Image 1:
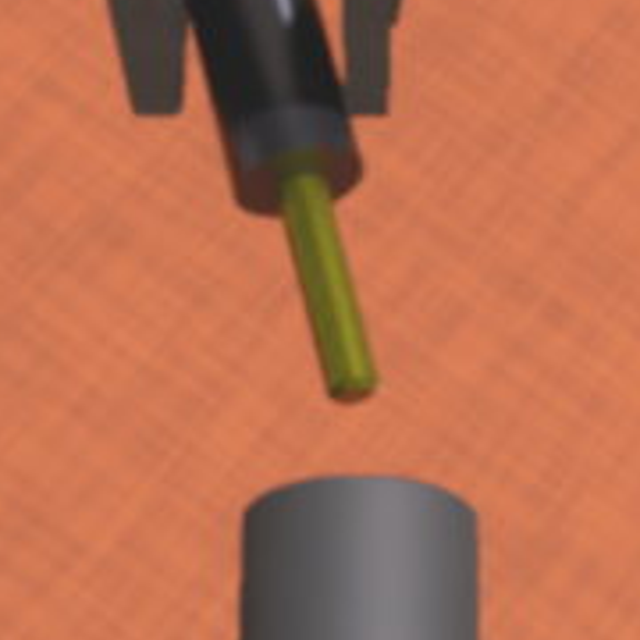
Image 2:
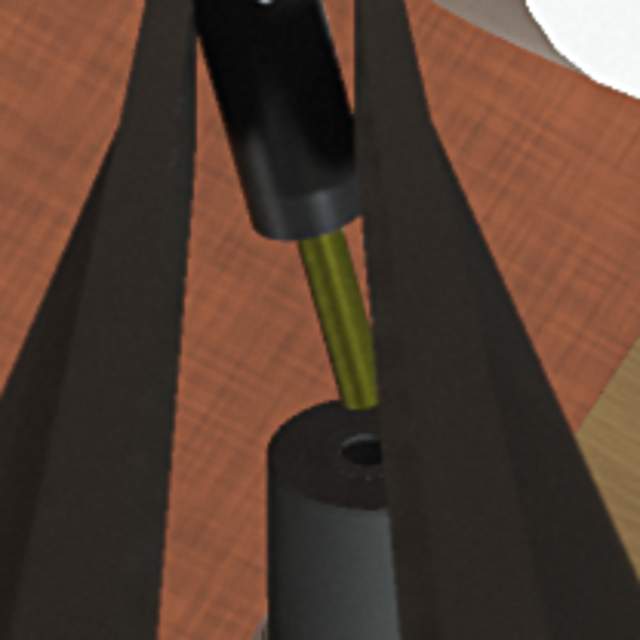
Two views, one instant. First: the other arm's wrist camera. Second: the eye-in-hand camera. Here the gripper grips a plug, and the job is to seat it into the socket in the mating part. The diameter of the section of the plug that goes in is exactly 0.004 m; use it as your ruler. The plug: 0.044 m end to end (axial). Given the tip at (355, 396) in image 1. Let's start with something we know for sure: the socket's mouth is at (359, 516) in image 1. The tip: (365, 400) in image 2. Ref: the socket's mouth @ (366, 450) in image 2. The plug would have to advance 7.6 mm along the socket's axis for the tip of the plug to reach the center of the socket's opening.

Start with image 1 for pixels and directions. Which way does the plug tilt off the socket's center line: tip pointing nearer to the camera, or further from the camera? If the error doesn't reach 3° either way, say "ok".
ok
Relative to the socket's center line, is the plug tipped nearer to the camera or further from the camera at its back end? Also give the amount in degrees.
0°
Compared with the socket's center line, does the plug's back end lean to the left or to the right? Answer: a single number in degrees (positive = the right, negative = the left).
-14
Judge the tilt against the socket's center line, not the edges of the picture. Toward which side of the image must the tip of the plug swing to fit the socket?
Left
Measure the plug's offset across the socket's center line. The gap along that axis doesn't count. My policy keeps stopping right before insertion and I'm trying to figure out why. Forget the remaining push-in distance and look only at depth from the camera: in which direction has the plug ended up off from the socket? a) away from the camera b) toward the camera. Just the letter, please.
b
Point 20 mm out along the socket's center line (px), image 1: (361, 269)
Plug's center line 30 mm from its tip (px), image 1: (264, 49)
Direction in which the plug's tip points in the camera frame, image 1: [0.23, 0.90, -0.36]
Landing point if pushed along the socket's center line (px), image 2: (365, 481)
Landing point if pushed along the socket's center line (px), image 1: (354, 494)
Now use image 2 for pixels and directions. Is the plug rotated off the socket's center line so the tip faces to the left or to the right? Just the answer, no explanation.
Right
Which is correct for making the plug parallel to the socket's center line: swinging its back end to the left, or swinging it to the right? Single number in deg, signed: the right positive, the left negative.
14
